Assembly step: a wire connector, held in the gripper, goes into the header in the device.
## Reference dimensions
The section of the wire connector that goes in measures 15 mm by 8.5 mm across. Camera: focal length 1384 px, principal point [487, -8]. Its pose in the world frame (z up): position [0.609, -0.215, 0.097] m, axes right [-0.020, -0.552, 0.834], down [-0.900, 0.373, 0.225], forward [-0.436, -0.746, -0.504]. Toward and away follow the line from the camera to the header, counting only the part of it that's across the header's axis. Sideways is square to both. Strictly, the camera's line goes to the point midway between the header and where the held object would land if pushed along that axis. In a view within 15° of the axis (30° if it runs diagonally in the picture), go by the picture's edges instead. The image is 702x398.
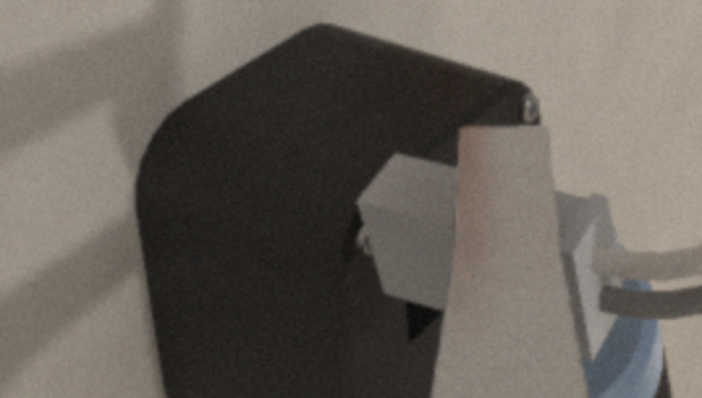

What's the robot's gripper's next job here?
Swing the wire connector's back end 5° toward the bottom of the picture, pivoting on its tip. Twist it 11° clockwise, as seen from its back end. Shift the wire connector 4.7 mm toward the bottom of the picture and 20.0 mm further from the camera. Then push it straight in.

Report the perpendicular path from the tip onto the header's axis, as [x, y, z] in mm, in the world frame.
[-17.1, -11.4, 0.0]

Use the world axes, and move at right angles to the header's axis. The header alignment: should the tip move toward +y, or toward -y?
-y

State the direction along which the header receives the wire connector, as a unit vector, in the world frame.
[0.00, 0.00, -1.00]

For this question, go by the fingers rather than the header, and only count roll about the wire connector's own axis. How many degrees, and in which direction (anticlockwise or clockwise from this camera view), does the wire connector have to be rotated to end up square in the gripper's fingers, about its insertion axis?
13°, clockwise

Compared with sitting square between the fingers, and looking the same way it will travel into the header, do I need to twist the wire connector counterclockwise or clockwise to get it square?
clockwise

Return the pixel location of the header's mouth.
[426, 279]

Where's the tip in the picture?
[387, 223]

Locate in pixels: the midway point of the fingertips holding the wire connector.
[507, 250]

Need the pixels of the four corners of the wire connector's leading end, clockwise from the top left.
[393, 152], [418, 244], [382, 292], [354, 200]

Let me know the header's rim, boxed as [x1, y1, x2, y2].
[402, 214, 447, 345]

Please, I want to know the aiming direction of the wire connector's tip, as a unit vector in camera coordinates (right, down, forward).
[-0.87, -0.14, 0.47]

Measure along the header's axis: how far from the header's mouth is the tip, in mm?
3.5 mm

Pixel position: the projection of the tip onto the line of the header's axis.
[447, 288]

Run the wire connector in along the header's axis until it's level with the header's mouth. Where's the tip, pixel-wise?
[364, 214]

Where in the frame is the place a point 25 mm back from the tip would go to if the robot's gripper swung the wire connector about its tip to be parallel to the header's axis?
[570, 293]

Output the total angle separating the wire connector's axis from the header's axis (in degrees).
6°
